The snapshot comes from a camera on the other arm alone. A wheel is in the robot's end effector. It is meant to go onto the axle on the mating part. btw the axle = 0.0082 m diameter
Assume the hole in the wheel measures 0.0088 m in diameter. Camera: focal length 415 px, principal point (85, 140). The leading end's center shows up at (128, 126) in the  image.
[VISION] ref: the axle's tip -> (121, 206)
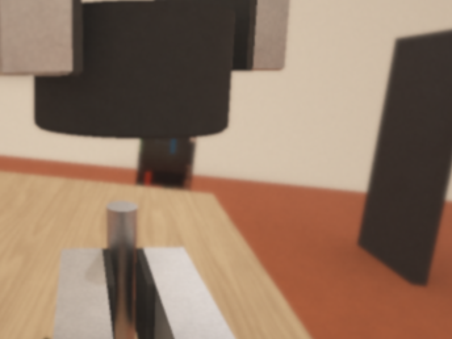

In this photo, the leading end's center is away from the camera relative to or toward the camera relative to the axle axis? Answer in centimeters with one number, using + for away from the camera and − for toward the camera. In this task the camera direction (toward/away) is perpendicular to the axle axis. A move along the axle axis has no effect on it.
-2.26

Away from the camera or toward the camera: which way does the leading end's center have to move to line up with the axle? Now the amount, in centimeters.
Away, 2.26 cm

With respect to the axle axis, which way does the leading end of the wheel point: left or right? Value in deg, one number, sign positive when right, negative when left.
-1

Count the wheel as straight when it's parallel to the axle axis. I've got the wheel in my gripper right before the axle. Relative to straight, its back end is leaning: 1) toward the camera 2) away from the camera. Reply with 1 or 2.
2

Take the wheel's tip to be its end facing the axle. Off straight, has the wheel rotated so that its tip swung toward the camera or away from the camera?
Toward the camera

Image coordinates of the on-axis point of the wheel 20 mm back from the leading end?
(131, 22)

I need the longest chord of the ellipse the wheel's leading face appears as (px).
194 px

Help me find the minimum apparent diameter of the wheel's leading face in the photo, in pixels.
22 px

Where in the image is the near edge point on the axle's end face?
(121, 211)

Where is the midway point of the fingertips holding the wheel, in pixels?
(133, 72)

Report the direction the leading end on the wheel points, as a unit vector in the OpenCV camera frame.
[-0.01, 0.99, 0.15]

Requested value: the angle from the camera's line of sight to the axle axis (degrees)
71°

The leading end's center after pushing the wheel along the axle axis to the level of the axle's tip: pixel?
(127, 242)

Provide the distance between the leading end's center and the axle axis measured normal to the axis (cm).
2.26 cm
